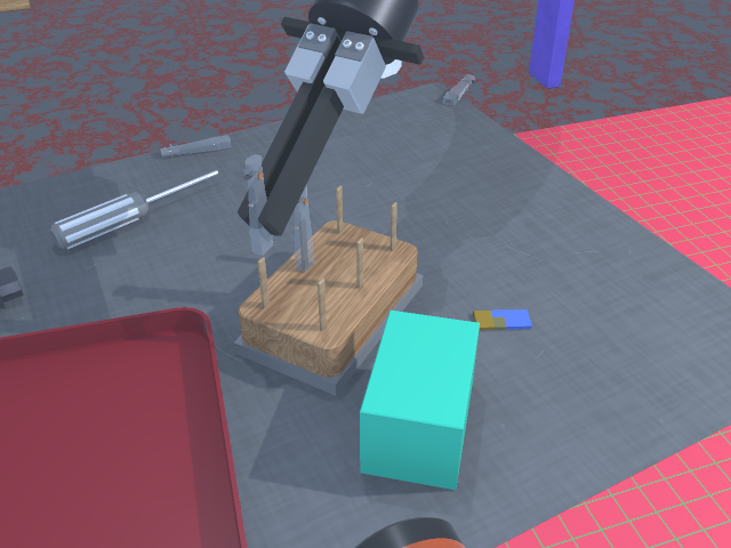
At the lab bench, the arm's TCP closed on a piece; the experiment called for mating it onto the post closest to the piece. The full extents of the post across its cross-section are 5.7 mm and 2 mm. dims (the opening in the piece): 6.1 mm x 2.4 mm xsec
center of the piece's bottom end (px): (262, 248)
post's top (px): (260, 259)
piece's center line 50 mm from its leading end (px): (254, 173)
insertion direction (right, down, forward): [0.00, 0.78, 0.63]
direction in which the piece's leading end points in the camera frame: [0.00, 0.77, 0.64]
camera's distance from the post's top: 44.0 cm
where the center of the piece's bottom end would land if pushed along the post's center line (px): (263, 253)
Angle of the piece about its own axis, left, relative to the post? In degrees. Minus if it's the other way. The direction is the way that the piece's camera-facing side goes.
0
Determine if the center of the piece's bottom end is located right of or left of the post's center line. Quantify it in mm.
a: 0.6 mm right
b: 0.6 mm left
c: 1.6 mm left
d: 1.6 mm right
d
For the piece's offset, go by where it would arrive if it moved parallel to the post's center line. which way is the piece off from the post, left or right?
right
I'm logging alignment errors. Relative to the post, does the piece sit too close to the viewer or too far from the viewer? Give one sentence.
It sits too far from the viewer.
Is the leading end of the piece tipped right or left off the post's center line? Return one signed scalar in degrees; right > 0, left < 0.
0
